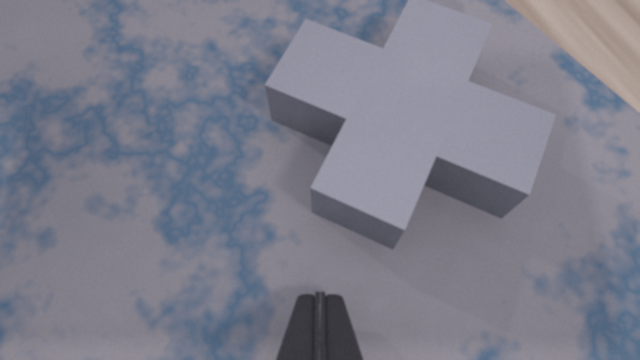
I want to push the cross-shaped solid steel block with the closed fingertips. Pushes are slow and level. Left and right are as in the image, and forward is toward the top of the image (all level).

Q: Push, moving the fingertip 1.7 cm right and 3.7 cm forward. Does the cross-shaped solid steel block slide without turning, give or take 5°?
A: Yes
